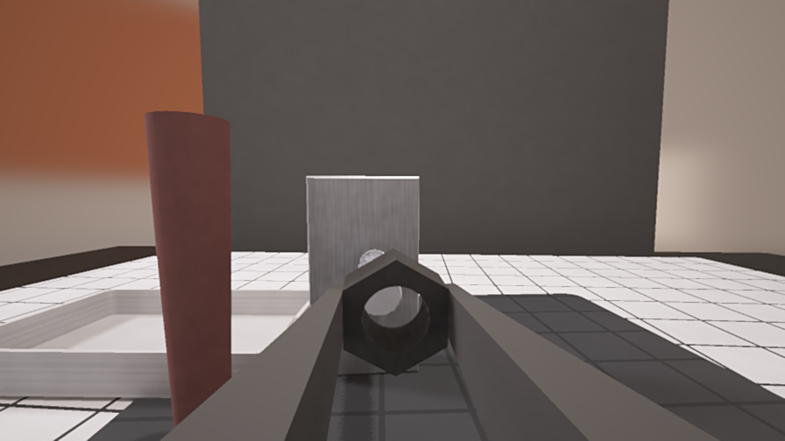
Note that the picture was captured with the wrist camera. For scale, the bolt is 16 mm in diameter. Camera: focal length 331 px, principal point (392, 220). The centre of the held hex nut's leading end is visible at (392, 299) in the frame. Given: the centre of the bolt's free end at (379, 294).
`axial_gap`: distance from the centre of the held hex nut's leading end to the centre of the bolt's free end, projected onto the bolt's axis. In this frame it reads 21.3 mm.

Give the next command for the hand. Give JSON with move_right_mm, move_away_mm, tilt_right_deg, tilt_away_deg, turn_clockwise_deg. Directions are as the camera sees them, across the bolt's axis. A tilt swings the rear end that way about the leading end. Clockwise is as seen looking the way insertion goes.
{"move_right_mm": -3.7, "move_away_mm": 4.5, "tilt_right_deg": 3, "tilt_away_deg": -2, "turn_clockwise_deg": 0}
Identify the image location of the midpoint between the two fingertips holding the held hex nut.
(393, 302)
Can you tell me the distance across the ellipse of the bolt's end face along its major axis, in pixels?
42
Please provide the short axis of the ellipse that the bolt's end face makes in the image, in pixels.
40
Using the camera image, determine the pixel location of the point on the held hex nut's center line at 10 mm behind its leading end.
(395, 313)
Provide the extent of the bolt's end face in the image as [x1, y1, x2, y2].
[359, 274, 400, 315]
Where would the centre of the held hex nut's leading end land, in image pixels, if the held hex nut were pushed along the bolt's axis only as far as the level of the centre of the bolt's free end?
(387, 280)
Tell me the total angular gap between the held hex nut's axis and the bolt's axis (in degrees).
4
